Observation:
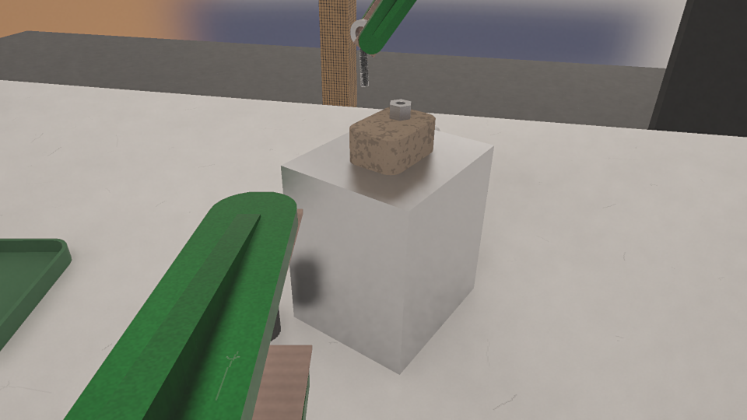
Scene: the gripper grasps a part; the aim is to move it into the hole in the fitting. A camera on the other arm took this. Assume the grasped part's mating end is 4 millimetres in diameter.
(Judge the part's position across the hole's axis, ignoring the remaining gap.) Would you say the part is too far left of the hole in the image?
Yes
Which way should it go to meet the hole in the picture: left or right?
Right
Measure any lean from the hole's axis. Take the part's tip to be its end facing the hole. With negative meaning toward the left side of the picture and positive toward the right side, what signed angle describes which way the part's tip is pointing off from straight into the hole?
+3°
